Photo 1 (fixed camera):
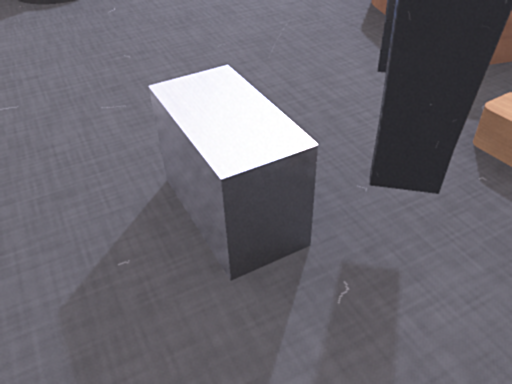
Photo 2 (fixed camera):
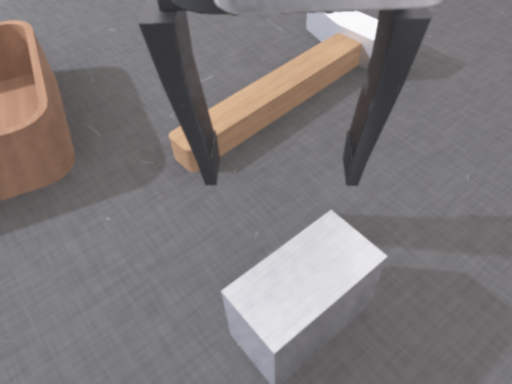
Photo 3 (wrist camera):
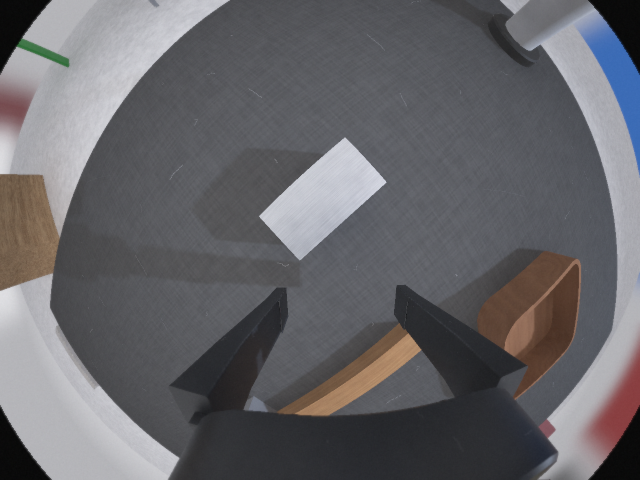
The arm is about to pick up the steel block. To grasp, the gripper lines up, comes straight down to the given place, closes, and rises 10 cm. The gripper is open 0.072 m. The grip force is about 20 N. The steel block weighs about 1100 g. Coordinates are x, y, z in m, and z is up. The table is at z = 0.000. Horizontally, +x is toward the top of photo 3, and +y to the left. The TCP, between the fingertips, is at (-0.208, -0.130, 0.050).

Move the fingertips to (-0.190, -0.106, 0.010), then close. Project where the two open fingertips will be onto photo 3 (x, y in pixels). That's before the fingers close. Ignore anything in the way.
(265, 262) and (353, 261)

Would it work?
No.

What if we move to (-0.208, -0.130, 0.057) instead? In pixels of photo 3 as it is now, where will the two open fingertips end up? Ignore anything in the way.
(285, 306) and (398, 304)

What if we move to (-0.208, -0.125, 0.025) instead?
(285, 289) and (379, 288)

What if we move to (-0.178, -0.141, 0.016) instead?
(306, 249) and (398, 248)
